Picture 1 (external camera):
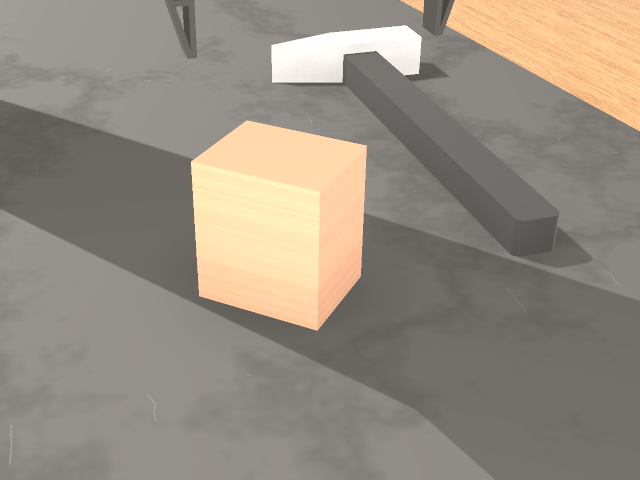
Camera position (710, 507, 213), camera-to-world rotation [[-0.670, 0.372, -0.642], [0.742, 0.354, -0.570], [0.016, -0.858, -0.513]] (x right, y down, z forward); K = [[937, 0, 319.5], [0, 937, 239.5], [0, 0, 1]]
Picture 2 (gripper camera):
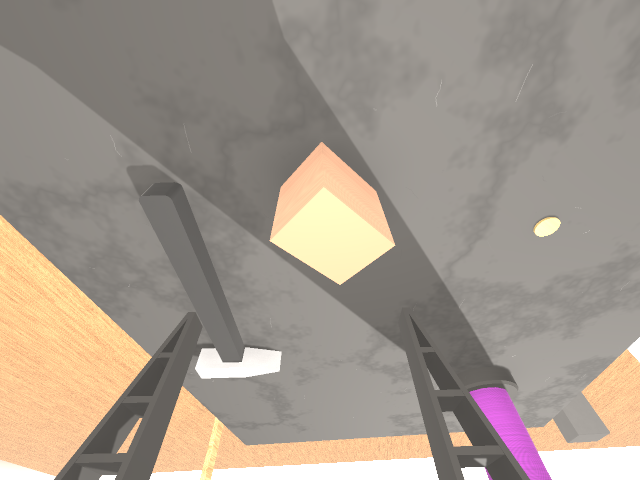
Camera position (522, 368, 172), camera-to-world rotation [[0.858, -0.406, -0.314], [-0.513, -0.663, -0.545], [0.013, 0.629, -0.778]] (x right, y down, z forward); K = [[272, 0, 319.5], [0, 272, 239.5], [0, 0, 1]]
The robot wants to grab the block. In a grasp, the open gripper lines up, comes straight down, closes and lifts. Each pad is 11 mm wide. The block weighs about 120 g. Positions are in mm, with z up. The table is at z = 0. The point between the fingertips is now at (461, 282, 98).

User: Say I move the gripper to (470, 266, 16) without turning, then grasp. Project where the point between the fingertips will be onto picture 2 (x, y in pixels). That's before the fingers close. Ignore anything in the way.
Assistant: (327, 227)

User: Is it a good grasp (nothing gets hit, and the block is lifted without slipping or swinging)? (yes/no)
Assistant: no

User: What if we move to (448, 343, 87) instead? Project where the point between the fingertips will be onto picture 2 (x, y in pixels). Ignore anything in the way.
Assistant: (182, 221)

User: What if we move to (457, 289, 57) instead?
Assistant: (289, 252)
